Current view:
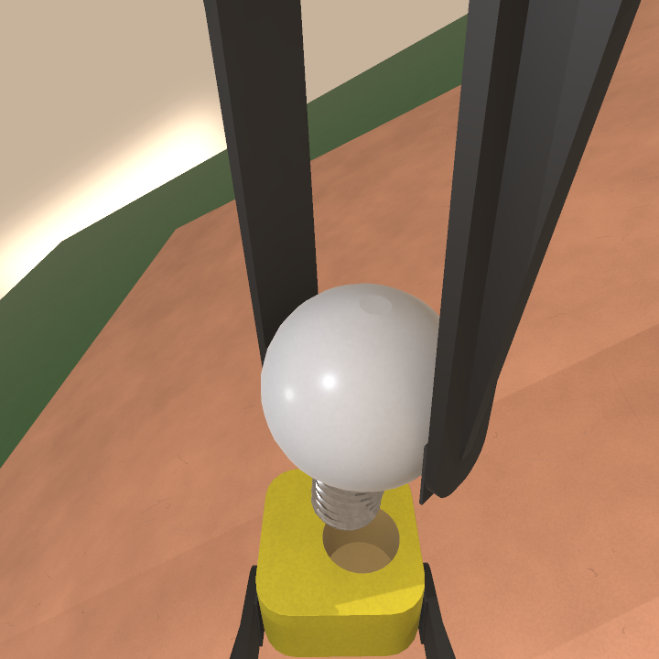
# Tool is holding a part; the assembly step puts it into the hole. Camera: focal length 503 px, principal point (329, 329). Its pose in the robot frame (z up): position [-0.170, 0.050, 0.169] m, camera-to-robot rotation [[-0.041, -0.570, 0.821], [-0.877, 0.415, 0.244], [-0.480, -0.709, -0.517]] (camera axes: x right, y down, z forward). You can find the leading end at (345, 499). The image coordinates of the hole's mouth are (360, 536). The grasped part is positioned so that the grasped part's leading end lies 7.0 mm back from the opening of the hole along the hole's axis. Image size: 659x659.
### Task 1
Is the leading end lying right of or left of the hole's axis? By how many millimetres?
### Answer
4 mm left
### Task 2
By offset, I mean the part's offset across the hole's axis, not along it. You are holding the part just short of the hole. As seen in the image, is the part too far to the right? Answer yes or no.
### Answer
No
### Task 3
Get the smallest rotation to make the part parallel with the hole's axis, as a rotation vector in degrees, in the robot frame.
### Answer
[-5, 5, 2]
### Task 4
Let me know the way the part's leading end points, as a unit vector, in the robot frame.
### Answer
[0.09, 0.53, -0.84]
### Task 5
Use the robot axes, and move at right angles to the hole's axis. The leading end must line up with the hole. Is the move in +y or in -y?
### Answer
-y
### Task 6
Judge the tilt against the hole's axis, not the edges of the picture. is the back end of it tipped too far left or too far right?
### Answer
right
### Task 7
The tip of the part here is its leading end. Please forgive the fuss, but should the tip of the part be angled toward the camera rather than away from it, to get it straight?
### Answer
Yes
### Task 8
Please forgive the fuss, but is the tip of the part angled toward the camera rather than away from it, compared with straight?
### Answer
No
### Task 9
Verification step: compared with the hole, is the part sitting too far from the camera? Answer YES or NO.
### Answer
YES
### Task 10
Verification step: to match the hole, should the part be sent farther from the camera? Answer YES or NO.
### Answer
NO
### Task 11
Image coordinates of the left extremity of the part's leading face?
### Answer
(313, 497)
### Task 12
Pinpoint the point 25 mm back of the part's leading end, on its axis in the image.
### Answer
(355, 433)
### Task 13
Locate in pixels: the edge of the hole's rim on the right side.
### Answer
(399, 537)
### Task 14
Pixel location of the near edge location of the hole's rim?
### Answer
(361, 573)
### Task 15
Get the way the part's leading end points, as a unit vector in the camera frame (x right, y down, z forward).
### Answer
[-0.06, 0.77, 0.64]
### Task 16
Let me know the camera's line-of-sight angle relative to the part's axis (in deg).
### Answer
32
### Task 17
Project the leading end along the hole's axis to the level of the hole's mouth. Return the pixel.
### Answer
(345, 517)
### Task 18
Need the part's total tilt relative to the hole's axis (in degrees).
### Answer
7
